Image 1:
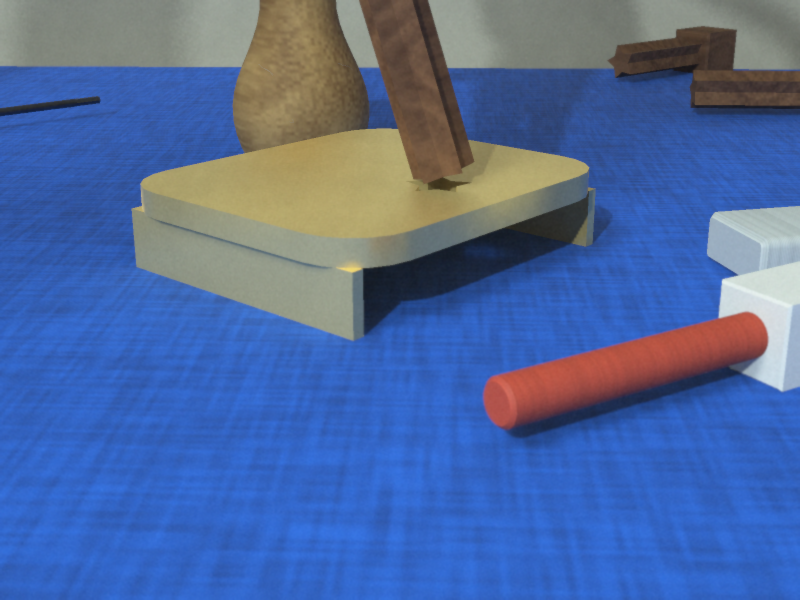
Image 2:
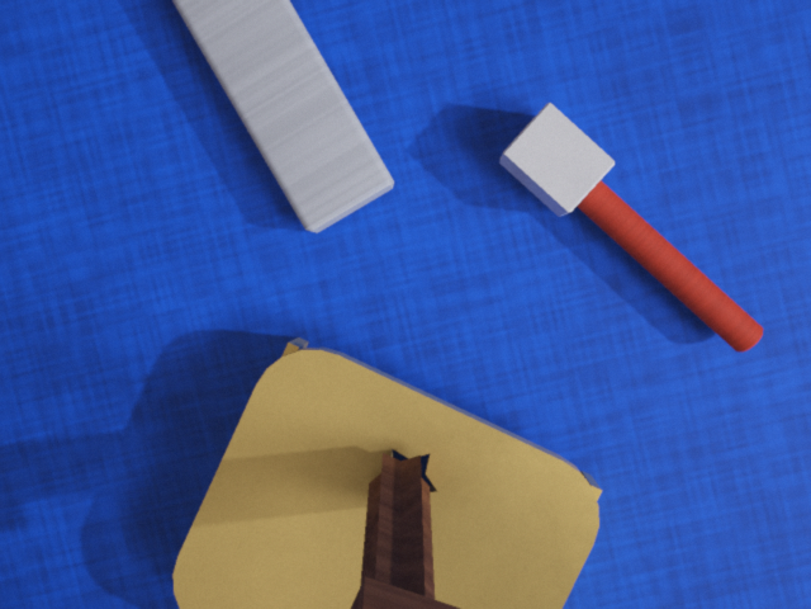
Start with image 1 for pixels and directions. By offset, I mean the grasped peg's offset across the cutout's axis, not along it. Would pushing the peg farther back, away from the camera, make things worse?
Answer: Yes

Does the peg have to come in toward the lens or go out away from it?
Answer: in

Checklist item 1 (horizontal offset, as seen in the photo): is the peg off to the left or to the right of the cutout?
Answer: Right

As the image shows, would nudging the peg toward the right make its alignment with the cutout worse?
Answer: Yes

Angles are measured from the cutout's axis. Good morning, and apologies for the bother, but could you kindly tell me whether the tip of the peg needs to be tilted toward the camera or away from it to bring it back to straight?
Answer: Away

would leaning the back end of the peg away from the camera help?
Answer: no

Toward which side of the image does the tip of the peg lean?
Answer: Right
